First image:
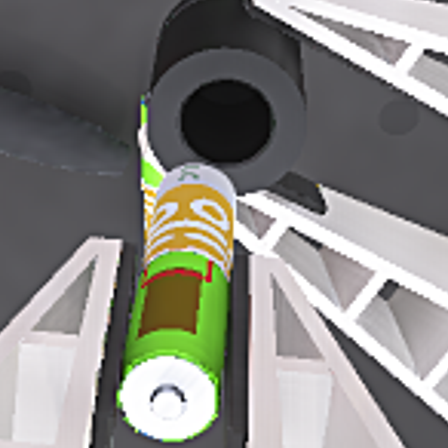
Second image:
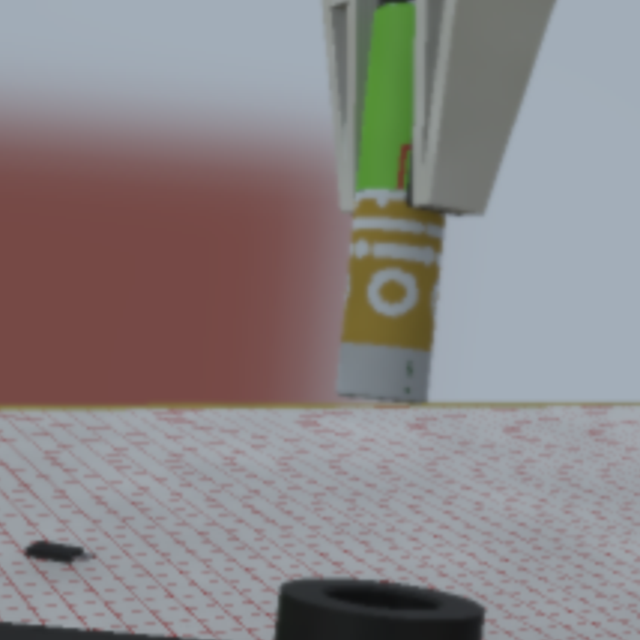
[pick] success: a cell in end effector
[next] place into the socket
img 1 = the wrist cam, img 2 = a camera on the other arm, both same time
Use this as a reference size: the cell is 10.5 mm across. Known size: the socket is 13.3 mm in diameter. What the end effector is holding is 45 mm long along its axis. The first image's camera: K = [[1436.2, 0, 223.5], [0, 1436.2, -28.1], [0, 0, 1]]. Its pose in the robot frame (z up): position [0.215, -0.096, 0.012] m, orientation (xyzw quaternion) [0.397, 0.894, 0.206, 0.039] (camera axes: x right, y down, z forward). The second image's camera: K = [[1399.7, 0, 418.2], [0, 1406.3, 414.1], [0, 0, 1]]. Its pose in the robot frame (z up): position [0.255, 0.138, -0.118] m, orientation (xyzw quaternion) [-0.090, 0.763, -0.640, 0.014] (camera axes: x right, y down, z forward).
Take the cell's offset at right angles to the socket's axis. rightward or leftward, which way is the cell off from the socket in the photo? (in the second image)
leftward

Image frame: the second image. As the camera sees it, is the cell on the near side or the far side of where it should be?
the far side

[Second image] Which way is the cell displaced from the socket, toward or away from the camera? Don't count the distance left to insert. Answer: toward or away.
away

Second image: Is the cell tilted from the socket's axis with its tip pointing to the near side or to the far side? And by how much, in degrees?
Near side, 1.5°
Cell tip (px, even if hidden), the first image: [196, 199]
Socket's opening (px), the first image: [226, 124]
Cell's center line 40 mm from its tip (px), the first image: [171, 375]
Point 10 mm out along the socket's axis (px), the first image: [225, 153]
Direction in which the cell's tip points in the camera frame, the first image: [0.05, -0.30, 0.95]
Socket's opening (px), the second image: [382, 597]
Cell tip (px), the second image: [381, 400]
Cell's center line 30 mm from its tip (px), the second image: [407, 137]
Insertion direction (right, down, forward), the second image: [-0.12, 0.99, 0.03]
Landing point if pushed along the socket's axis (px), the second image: [359, 591]
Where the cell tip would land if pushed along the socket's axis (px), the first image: [201, 130]
